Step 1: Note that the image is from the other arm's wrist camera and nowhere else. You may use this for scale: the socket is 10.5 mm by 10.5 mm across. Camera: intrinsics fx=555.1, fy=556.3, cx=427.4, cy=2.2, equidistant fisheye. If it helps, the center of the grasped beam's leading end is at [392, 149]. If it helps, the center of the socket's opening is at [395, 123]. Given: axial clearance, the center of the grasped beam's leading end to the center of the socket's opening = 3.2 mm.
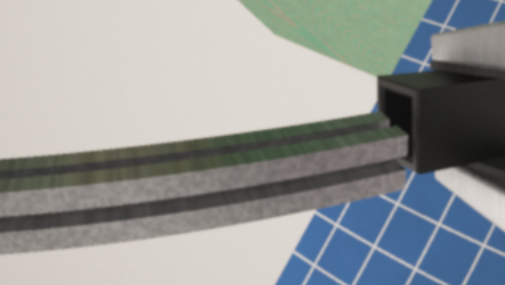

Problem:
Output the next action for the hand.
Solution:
Tilt the grasped beam's back end 2° toward the top of the picture and 2° nearer to the camera, pivoting on its tip. Twist it 11° anticlockwise, as seen from its back end. Shift the grasped beam 4 mm toward the top of the picture and 4 mm further from the camera. Then push it straight in.
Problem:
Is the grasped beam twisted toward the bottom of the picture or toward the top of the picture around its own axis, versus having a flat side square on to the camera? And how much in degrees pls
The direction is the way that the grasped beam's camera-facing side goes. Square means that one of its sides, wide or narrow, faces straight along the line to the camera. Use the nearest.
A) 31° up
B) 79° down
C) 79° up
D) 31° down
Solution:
D
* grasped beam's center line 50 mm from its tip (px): [83, 198]
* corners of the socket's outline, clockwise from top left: [381, 89], [410, 99], [410, 159], [382, 144]
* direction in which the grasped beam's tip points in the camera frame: [0.86, -0.07, 0.51]
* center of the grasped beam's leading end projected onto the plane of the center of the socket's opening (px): [408, 146]
